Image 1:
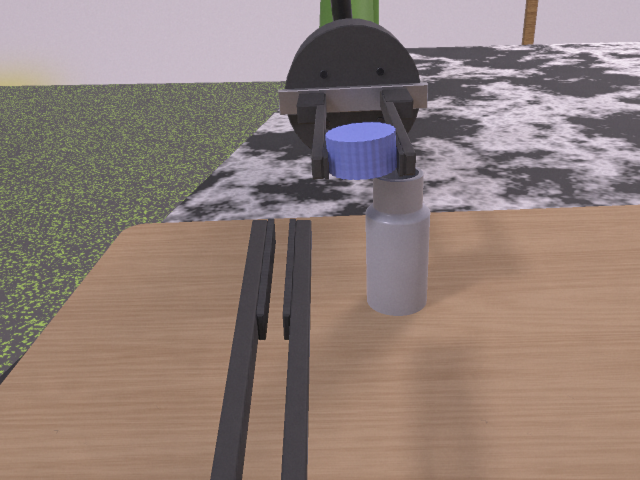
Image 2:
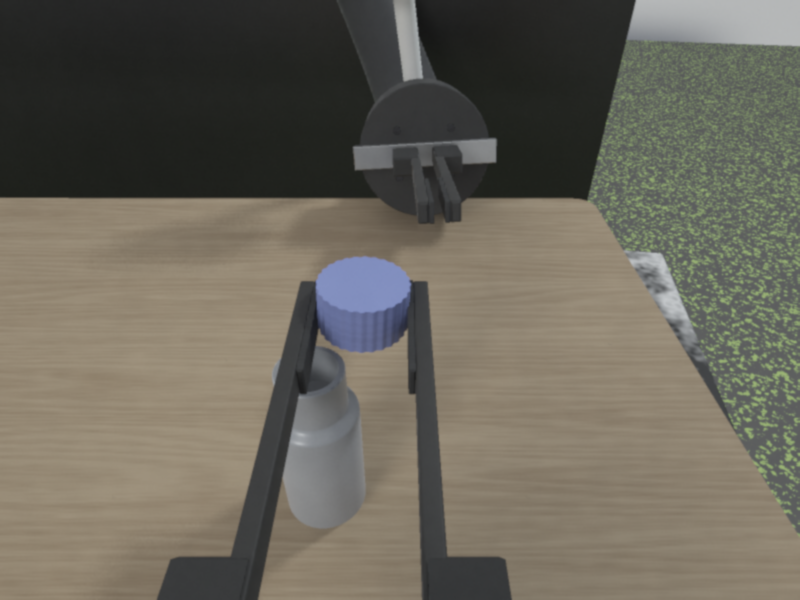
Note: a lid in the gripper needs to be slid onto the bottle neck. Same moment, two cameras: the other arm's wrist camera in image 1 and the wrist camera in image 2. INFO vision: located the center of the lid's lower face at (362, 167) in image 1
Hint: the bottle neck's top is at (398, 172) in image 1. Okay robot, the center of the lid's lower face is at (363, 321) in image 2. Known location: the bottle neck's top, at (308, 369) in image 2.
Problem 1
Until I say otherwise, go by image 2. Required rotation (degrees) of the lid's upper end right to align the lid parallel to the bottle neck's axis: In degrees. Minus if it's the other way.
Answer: -3

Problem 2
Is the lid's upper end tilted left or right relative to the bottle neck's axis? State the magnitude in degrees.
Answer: right, 3°

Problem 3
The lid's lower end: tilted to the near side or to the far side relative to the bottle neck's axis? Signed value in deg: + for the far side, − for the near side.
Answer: 1

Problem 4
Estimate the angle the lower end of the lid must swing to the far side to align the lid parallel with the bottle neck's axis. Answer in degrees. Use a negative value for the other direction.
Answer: -1

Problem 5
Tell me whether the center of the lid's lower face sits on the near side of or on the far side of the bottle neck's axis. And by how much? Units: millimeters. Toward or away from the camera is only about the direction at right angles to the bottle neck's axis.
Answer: far side, 11 mm
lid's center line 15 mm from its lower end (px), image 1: (360, 133)
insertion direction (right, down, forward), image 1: [0.05, 0.90, 0.44]
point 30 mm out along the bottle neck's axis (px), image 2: (297, 293)
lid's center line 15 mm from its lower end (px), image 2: (363, 284)
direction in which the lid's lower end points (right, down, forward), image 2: [-0.05, 0.79, 0.62]
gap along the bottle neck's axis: 8 mm
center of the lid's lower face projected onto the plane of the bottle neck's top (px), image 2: (364, 339)
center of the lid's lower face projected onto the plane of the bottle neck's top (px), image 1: (363, 184)
